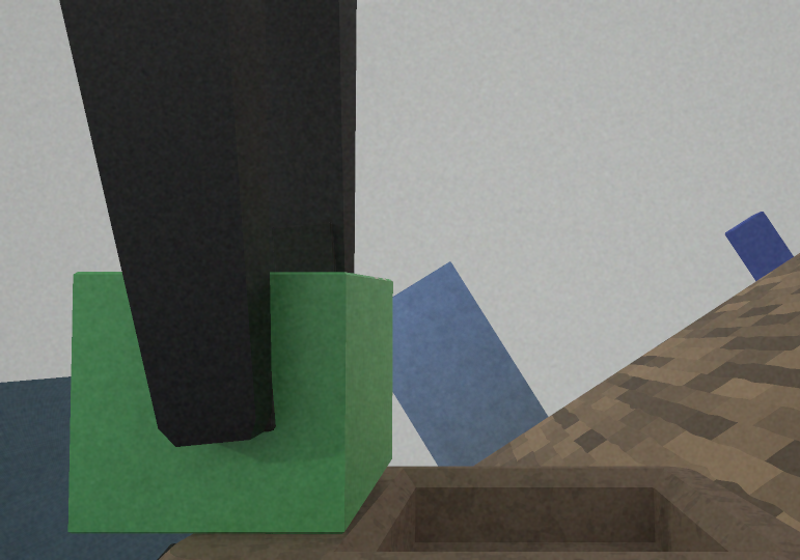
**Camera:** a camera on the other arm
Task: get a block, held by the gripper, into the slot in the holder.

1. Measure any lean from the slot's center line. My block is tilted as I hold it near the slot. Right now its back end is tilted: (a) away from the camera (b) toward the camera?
b

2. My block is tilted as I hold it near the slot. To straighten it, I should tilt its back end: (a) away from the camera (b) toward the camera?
a

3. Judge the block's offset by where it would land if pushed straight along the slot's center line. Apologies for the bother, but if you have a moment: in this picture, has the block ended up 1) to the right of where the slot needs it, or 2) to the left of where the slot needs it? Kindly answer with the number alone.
2

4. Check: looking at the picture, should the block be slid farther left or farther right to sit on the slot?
Farther right

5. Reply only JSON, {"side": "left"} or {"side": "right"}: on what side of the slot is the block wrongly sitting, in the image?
{"side": "left"}
